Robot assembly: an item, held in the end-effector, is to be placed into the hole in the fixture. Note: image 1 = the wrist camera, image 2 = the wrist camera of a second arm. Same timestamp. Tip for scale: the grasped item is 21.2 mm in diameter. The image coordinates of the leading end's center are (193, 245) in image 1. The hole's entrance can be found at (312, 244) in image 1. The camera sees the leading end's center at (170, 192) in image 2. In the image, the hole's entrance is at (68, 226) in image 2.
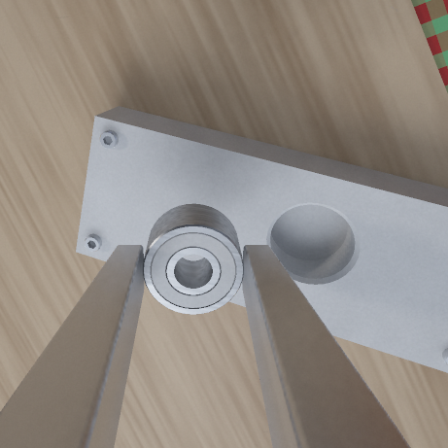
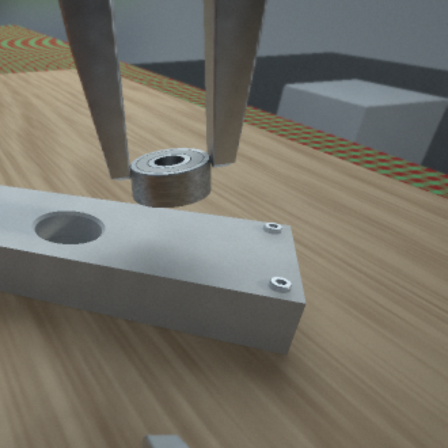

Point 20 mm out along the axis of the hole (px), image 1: (325, 297)
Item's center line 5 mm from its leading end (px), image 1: (193, 258)
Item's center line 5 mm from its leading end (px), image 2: (169, 175)
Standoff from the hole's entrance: 16.2 mm
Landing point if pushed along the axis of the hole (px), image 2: (162, 242)
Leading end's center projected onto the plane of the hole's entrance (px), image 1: (204, 213)
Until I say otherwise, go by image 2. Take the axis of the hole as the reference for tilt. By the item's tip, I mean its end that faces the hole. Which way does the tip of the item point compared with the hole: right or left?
Right
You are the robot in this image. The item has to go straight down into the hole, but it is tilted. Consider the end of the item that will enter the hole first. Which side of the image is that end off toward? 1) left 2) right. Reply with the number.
2
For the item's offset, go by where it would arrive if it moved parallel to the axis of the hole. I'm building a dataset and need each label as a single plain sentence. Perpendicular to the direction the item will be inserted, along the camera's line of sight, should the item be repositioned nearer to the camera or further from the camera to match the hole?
It should be repositioned further from the camera.
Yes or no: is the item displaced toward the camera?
Yes
